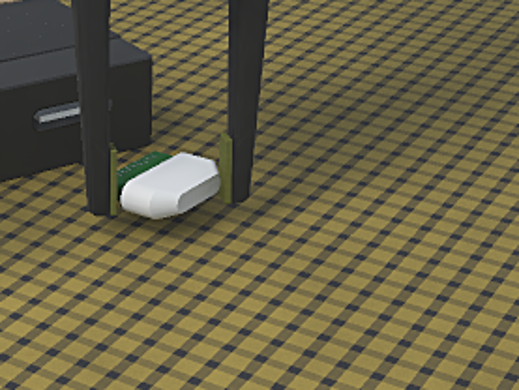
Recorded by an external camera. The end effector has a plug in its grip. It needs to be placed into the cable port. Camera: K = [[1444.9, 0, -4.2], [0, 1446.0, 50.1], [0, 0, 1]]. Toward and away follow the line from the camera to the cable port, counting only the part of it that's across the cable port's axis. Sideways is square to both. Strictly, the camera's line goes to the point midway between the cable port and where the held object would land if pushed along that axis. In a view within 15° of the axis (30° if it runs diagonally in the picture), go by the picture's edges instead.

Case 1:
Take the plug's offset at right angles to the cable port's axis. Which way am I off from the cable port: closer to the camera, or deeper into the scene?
Deeper into the scene.

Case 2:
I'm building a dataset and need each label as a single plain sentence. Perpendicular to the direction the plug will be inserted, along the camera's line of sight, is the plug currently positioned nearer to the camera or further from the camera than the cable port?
It is positioned further from the camera.

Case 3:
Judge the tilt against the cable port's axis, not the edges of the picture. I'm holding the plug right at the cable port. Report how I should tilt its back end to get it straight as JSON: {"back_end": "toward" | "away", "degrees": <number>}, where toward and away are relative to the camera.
{"back_end": "toward", "degrees": 13}

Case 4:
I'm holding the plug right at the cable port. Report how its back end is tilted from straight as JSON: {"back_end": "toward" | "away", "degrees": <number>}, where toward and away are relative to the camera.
{"back_end": "away", "degrees": 13}

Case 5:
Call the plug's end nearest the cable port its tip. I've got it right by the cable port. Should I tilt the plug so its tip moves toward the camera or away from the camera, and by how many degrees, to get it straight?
Tip away from the camera, 13°

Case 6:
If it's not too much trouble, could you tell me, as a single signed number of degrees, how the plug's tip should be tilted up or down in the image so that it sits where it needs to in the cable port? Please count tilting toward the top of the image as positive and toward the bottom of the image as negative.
+15°

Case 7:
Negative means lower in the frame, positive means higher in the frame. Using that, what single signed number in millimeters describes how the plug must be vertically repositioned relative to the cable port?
+6.0 mm
